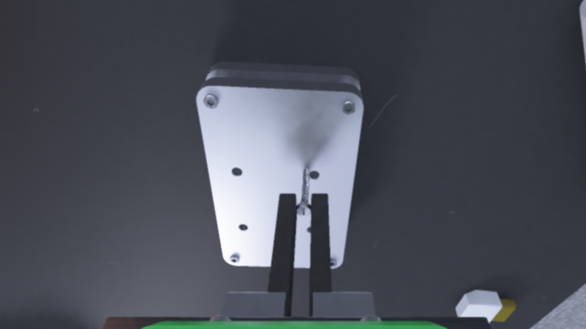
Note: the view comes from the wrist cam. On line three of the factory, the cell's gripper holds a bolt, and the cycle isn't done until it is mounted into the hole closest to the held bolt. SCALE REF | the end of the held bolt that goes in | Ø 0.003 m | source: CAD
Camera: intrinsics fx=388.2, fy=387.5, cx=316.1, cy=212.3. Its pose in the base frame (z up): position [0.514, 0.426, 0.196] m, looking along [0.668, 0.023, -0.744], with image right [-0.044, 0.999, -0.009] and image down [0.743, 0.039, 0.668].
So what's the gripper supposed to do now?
Tilt the bolt's rear end 4° nearer to the camera, pivoting on its tip. Shift the bolt 3.3 mm to the right and 2.3 mm further from the camera. Then guide it straight in.
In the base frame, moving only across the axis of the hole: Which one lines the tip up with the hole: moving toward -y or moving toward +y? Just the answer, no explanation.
+y
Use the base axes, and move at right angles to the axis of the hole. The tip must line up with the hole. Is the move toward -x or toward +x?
+x
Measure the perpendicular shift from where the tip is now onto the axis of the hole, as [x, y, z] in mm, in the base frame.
[2.3, 3.3, 0.0]
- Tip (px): (306, 170)
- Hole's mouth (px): (314, 175)
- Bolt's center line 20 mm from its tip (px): (304, 205)
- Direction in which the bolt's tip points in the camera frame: [0.03, -0.72, 0.69]
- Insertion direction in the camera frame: [0.01, -0.67, 0.74]
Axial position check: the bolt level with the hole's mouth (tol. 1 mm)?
Yes
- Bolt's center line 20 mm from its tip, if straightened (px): (304, 202)
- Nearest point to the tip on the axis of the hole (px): (314, 175)
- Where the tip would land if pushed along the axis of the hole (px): (306, 170)
